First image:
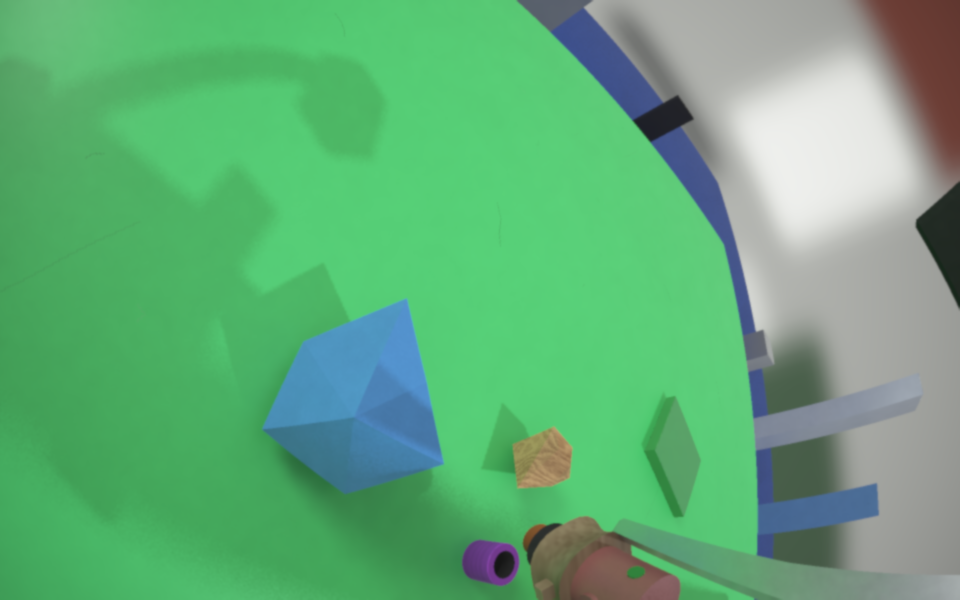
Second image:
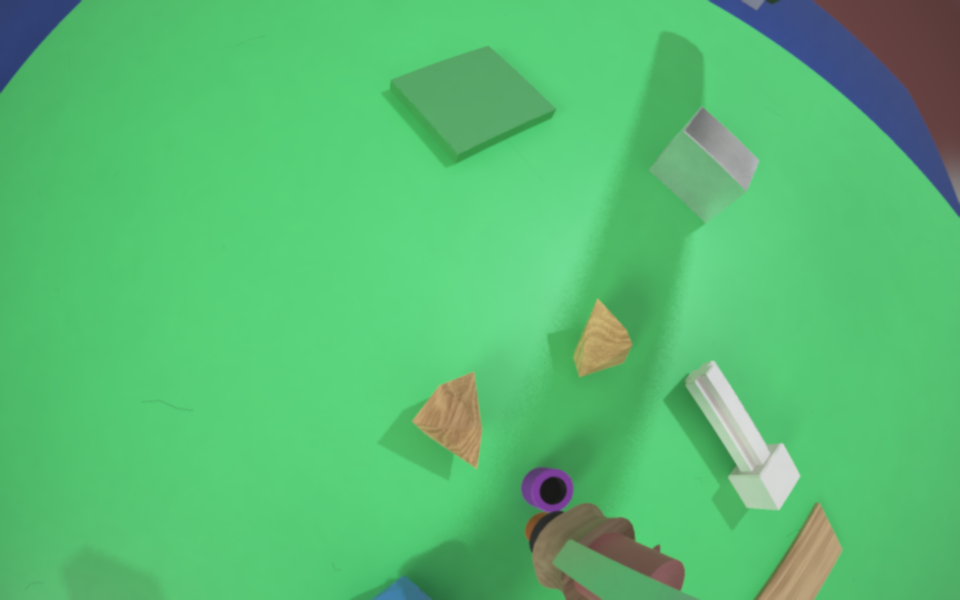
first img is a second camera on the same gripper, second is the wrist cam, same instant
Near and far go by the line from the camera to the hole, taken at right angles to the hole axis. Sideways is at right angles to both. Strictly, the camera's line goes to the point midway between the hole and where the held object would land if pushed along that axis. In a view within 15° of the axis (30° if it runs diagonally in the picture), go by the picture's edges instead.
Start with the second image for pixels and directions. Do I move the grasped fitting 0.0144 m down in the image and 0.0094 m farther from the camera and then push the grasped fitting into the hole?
No. That move goes the wrong way. Tilt the grasped fitting's rear end 5° up in the image and 21° closer to the camera, pivoting on its tip. Shift the grasped fitting 0.0144 m up in the image and 0.0094 m farther from the camera. Then guide it straight in.
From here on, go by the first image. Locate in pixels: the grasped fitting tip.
[536, 538]
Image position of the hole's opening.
[504, 564]
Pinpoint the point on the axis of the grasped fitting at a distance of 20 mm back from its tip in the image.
[574, 562]
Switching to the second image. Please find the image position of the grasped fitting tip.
[538, 527]
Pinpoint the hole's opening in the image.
[553, 490]
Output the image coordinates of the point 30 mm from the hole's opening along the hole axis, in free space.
[585, 499]
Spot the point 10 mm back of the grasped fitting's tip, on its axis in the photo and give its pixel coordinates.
[556, 538]
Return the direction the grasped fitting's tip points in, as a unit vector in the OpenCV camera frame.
[-0.46, 0.05, 0.89]
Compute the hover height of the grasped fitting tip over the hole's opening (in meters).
0.0247
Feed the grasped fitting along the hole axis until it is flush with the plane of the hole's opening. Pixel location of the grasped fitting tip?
[517, 515]
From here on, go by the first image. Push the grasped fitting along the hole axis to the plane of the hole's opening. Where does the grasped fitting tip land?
[485, 533]
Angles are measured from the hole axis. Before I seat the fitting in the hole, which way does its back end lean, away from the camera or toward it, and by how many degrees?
Toward the camera, by 8 degrees.
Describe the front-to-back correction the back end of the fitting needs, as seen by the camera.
Leaning away from the camera
